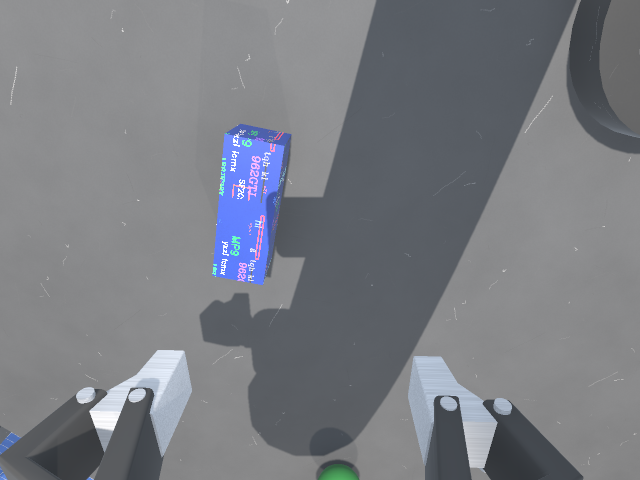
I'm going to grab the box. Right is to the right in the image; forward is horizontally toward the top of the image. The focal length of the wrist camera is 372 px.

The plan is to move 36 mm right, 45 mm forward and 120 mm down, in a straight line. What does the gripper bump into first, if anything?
The box

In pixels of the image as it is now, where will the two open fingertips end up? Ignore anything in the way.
(307, 165) and (440, 166)
